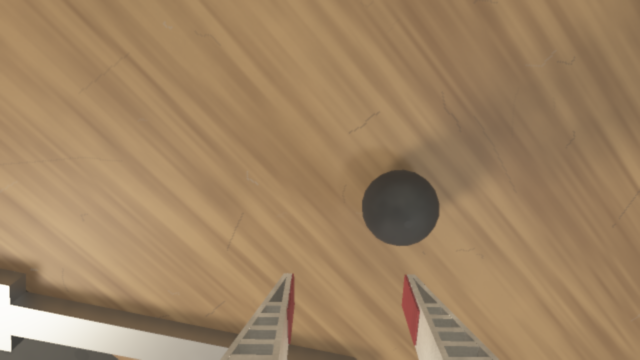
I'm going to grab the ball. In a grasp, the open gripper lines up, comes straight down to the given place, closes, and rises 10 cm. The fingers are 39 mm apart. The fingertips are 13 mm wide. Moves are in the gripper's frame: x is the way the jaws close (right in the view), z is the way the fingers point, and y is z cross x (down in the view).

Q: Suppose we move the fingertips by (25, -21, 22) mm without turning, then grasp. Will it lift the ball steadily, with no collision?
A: No.

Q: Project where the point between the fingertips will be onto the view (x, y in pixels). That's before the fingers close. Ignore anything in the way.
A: (409, 212)

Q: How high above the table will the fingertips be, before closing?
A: 29 mm

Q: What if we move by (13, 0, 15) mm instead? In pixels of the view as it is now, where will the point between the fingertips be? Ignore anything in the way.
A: (379, 267)

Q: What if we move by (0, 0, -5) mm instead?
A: (349, 298)
